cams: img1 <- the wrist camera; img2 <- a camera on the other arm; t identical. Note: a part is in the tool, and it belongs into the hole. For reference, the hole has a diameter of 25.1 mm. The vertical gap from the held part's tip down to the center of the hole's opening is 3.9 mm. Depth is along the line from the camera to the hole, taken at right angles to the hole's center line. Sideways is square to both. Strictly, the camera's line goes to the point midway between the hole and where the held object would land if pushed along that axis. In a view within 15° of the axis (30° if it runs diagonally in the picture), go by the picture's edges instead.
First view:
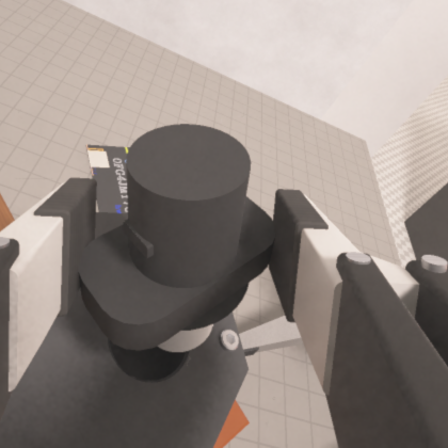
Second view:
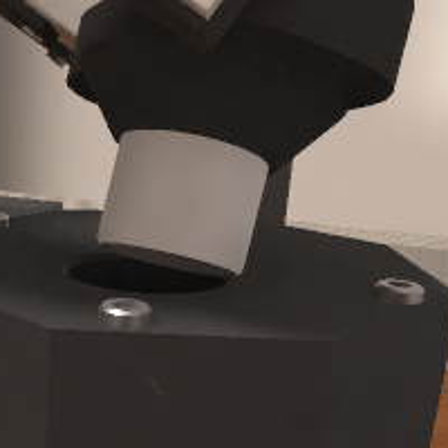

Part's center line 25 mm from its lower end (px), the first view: [182, 269]
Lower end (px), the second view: [167, 260]
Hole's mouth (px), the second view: [146, 270]
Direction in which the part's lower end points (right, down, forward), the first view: [-0.11, 0.83, 0.55]
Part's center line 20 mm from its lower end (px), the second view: [200, 127]
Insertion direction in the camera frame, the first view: [-0.45, 0.70, 0.55]
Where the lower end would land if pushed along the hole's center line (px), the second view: [165, 285]
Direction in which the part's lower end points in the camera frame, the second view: [-0.23, 0.97, 0.04]
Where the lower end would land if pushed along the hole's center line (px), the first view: [174, 326]
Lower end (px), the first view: [178, 320]

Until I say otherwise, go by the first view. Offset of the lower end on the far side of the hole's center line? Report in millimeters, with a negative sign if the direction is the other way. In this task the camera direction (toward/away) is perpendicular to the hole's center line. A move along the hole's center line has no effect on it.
+8.0
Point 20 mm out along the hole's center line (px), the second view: [155, 142]
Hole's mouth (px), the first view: [150, 336]

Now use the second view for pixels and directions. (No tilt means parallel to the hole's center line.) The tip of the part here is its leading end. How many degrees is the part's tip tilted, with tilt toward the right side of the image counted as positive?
-9.4°
